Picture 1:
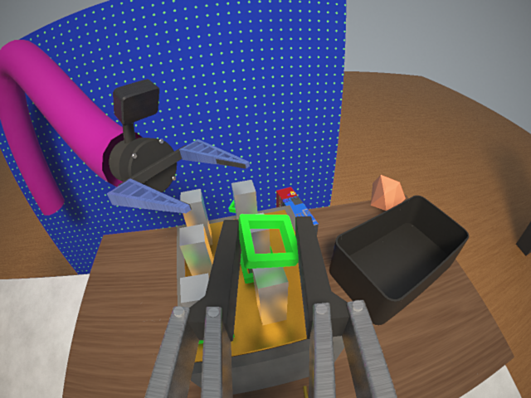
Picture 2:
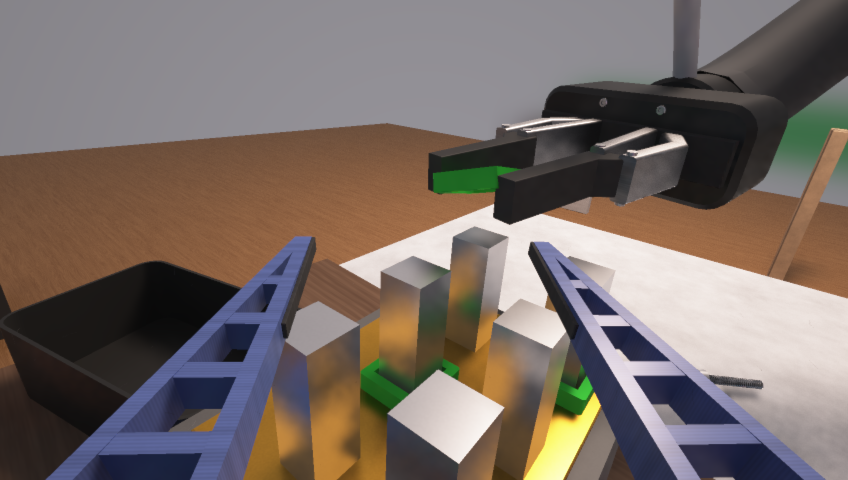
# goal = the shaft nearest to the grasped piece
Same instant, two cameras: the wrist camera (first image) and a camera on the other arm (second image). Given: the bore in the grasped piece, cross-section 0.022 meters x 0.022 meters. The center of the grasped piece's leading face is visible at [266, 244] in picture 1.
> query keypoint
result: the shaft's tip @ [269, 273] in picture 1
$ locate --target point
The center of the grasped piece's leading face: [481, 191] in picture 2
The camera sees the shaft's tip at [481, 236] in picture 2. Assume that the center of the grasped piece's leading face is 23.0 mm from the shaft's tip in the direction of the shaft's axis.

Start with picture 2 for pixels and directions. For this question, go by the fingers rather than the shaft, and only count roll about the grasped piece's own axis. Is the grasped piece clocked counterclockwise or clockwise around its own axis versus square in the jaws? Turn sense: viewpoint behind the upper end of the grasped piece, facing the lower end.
counterclockwise
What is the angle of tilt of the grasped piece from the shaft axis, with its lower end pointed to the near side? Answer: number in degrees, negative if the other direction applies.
+18
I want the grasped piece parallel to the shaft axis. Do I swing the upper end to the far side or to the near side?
near side
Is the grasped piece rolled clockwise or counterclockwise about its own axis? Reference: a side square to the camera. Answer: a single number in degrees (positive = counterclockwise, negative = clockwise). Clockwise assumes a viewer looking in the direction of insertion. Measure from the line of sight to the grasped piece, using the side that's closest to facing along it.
-30
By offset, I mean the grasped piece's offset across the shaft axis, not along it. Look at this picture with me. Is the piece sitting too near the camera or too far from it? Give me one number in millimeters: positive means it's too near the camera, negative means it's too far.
+4 mm
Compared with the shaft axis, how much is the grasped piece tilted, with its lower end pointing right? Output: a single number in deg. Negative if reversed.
+9
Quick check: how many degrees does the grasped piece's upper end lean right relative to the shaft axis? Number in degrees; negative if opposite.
-9
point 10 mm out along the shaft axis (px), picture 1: [268, 263]
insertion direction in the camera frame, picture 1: [0.04, 0.78, 0.62]
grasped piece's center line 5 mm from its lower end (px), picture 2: [481, 179]
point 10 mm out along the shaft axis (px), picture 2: [483, 216]
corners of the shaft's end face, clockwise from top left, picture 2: [452, 236], [474, 226], [509, 236], [488, 248]
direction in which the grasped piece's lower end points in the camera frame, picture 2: [0.04, 1.00, 0.07]
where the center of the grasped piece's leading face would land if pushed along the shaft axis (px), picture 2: [476, 239]
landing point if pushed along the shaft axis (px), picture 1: [267, 267]
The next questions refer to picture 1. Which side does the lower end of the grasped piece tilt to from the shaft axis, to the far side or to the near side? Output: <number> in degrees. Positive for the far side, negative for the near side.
+9
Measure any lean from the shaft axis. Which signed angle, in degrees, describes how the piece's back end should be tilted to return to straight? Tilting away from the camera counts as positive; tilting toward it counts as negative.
+9°
